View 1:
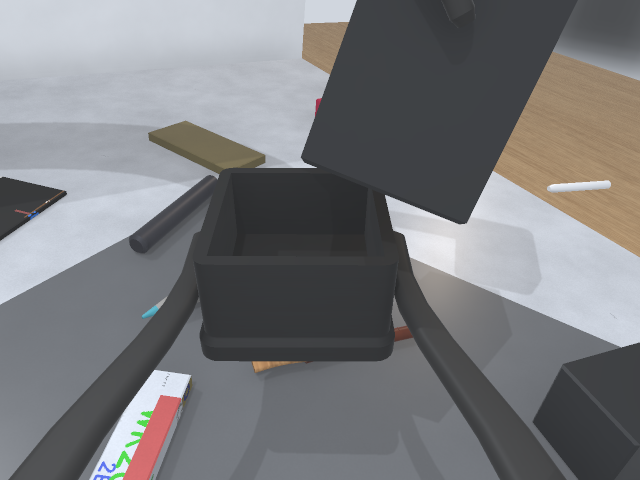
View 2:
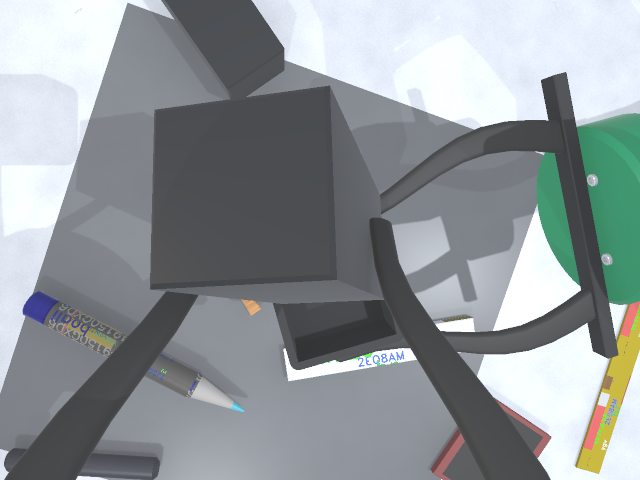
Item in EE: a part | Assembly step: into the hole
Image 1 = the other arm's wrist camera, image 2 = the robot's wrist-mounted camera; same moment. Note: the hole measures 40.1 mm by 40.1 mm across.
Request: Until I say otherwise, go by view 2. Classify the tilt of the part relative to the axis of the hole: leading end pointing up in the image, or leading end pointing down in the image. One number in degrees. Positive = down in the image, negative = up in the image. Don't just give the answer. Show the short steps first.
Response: Leading end at (331, 250)
50 mm back along its center line: (292, 224)
If it were straight, that would be at (353, 276)
The difference has a component of 51.0 px up in the image
At about 3.8 px/mm, that's 51.0 / 3.8 = 13.4 mm
Its tail end leans asin(13.4 / 50) = 16° that way, so its leading end points down in the image
=> +16

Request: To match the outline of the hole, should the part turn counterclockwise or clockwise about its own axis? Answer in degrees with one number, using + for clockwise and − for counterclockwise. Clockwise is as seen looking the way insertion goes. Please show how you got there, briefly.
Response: Across its leading end, its midline runs from (330, 202) to (333, 299)
Matched to the hole, that would run from (320, 204) to (343, 297)
So it's rolled about 12° clockwise
=> -12

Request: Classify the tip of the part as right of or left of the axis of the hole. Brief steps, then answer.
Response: Leading end at (331, 250), hole at (334, 299)
Gap along the axis ≈ 10.7 mm
Pushed straight in, it lands at (328, 246)
Its miss has a component of 6.7 px left
Scale that way ≈ 2.6 px/mm
Offset = 6.7 / 2.6 = 2.6 mm
=> Left

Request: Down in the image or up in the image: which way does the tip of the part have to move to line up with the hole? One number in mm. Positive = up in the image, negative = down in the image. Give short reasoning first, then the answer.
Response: Leading end at (331, 250), hole at (334, 299)
Gap along the axis ≈ 10.7 mm
Pushed straight in, it lands at (328, 246)
Its miss has a component of 53.6 px up in the image
Scale that way ≈ 2.58 px/mm
Offset = 53.6 / 2.58 = 20.8 mm
=> -20.8

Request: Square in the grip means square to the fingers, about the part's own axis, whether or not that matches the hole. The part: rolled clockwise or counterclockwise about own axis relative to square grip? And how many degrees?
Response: 2° counterclockwise
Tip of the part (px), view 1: (383, 178)
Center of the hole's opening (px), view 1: (298, 209)
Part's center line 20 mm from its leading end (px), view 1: (417, 97)
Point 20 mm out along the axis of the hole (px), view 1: (297, 136)
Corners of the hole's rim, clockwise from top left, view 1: (231, 172), (369, 173), (384, 256), (206, 255)
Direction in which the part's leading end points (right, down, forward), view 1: [-0.35, 0.88, 0.33]
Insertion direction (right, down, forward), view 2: [-0.09, -0.12, 0.99]
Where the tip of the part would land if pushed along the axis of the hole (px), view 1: (379, 215)

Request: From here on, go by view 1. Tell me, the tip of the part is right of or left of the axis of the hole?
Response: Right

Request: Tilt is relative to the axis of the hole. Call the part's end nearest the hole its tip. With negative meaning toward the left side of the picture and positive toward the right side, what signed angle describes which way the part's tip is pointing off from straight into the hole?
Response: -19°

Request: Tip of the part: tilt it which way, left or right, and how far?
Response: 19° to the right
